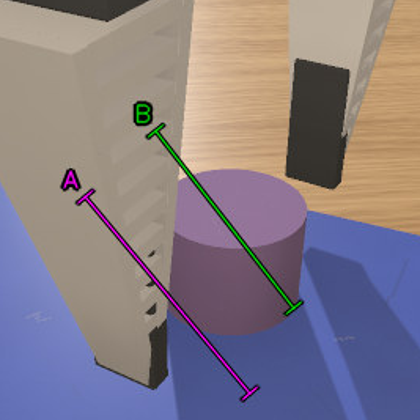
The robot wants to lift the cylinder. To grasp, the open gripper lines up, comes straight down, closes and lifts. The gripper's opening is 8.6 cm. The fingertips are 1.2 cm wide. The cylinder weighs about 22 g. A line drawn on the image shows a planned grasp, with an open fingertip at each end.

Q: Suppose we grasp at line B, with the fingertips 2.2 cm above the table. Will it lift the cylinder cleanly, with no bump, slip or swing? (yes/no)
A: yes
